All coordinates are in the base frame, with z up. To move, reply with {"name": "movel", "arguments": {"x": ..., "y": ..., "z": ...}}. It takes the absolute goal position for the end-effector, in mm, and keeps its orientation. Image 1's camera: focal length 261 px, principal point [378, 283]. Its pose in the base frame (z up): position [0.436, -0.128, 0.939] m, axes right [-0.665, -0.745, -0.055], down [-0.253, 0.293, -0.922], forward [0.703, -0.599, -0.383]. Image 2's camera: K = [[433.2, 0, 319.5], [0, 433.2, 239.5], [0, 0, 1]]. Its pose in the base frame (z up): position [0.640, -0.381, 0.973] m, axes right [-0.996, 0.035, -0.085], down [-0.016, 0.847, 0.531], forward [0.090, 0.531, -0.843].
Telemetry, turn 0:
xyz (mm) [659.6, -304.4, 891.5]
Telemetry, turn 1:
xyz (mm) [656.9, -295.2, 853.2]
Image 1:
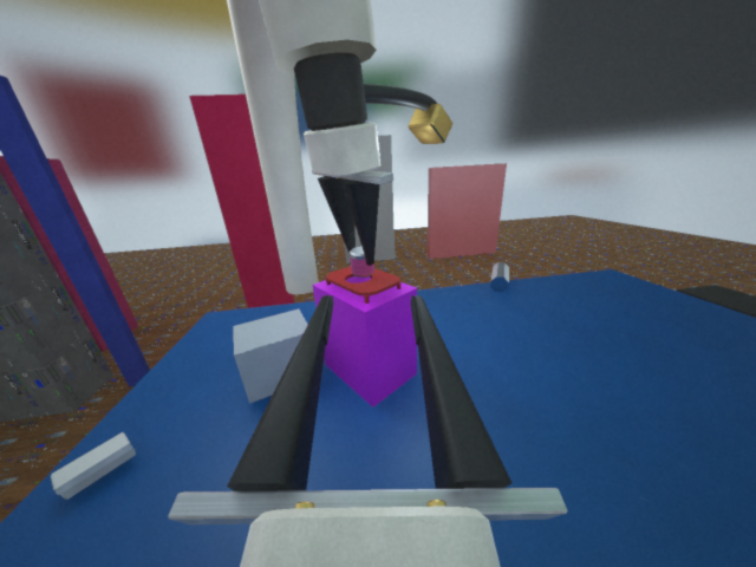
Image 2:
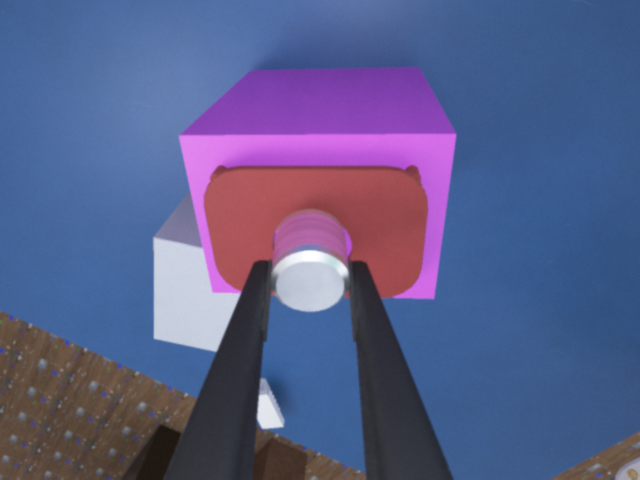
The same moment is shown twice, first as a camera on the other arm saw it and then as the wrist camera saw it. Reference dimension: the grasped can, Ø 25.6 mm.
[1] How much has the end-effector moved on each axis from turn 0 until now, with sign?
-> [-2.7, 9.2, -38.3]
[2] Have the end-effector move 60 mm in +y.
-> {"name": "movel", "arguments": {"x": 656.9, "y": -235.2, "z": 853.2}}
